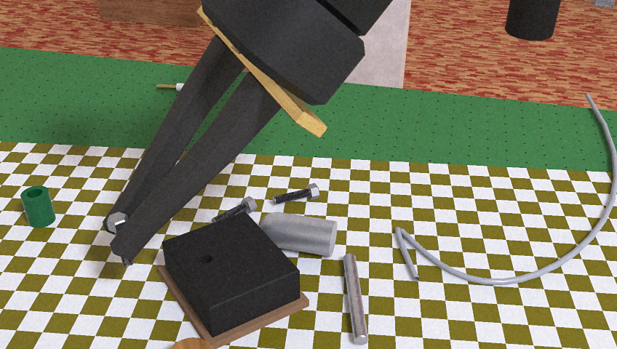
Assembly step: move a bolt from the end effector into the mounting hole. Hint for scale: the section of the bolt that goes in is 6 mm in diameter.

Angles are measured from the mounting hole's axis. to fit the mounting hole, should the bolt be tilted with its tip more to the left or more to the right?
left
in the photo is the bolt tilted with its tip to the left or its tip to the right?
right
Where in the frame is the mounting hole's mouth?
[206, 259]
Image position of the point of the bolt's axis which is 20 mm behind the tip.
[121, 234]
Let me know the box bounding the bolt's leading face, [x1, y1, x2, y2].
[122, 260, 133, 267]
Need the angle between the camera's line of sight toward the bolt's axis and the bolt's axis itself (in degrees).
50°
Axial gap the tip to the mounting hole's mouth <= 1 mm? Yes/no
yes
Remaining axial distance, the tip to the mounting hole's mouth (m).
0.000 m
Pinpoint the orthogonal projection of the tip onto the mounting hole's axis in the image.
[206, 258]
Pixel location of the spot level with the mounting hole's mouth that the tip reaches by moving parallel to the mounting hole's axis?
[128, 263]
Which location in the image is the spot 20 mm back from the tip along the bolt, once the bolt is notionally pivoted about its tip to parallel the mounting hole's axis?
[122, 234]
